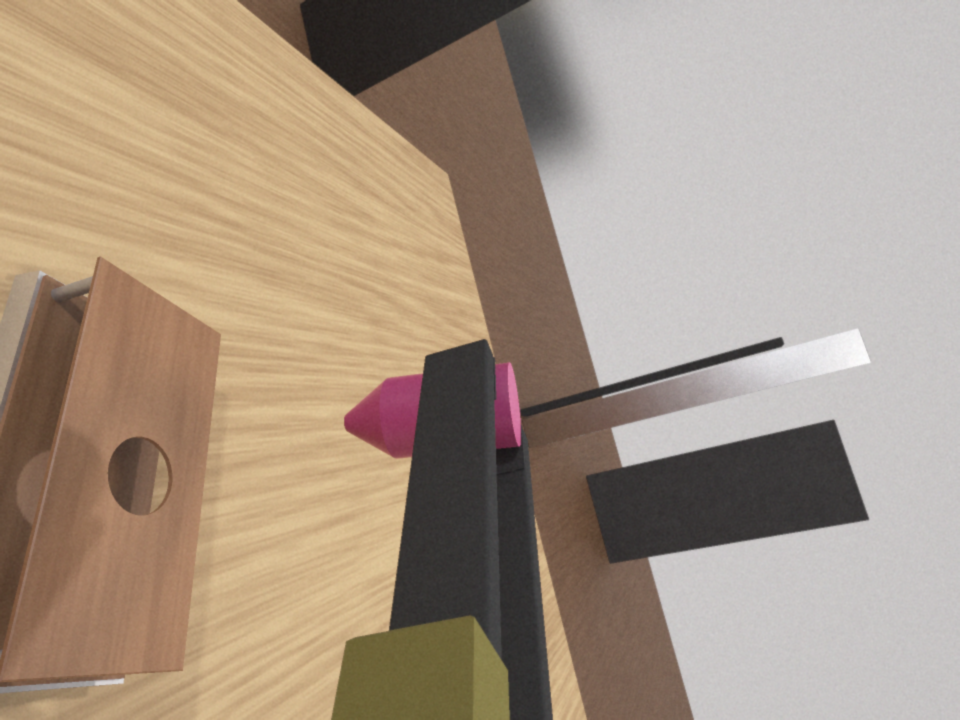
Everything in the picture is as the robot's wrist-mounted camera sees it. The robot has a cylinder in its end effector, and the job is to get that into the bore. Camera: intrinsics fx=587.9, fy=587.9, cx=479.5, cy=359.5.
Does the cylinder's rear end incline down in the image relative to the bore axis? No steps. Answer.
yes
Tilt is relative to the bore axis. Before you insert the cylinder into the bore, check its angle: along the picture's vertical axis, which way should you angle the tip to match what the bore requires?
Down
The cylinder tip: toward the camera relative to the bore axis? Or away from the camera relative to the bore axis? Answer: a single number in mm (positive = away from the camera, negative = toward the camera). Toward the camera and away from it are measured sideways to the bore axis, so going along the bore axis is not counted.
10.4
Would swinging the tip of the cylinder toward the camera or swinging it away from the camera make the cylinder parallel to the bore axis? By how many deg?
away, 5°
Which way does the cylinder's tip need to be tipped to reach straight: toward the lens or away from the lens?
Away from the lens, by 5°.
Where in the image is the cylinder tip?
(347, 423)
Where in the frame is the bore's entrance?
(142, 475)
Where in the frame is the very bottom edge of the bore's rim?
(149, 514)
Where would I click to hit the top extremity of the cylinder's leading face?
(346, 414)
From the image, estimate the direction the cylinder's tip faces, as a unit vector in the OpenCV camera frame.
[-0.98, 0.12, 0.15]
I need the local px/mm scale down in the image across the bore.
3.0
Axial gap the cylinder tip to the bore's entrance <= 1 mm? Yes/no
no
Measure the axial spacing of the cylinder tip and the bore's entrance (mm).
71.7 mm
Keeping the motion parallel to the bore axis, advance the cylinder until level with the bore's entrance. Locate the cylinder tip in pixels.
(164, 464)
